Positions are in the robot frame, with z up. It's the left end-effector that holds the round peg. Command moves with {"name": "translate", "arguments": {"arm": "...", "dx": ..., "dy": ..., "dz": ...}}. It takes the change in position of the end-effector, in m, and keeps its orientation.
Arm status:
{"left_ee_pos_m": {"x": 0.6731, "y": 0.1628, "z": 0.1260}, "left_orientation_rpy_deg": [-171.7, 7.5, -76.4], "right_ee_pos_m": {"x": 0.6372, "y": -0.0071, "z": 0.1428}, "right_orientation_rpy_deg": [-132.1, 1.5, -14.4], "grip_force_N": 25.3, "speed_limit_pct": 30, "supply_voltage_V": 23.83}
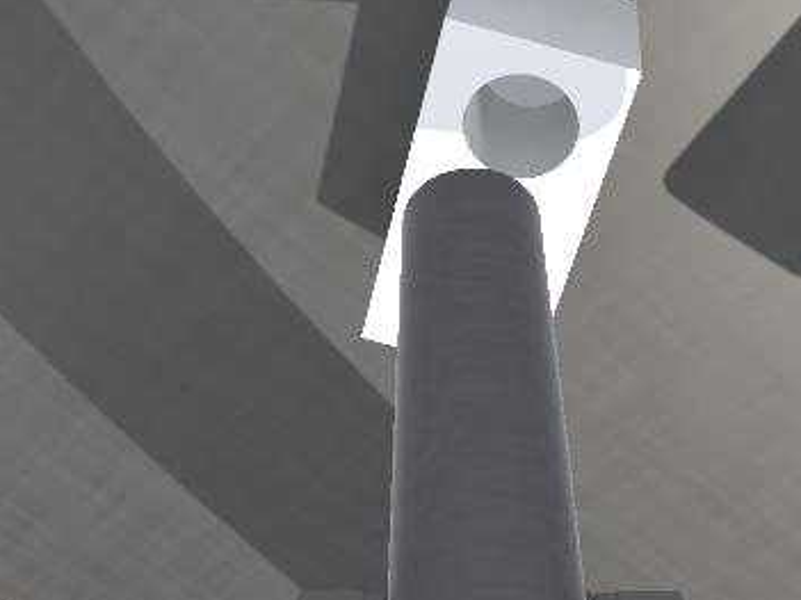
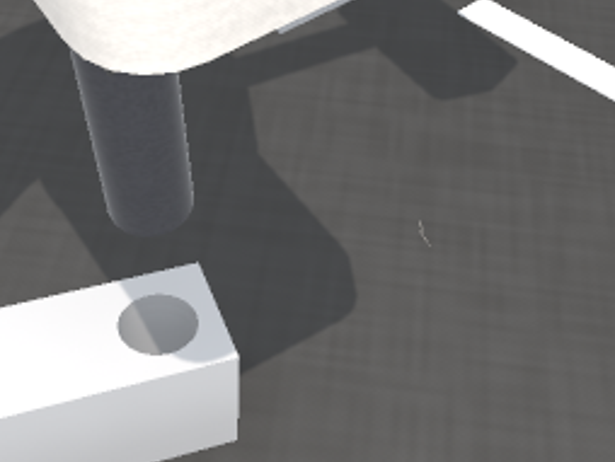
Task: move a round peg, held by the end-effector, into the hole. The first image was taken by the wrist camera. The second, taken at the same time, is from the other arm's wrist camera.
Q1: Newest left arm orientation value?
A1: [-171.7, 7.5, -76.4]
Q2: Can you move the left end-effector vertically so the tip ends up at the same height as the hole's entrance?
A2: {"name": "translate", "arguments": {"arm": "left", "dx": 0.0000, "dy": 0.0000, "dz": -0.0328}}
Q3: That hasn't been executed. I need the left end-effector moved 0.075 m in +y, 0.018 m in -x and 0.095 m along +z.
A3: {"name": "translate", "arguments": {"arm": "left", "dx": -0.0180, "dy": 0.0750, "dz": 0.0950}}
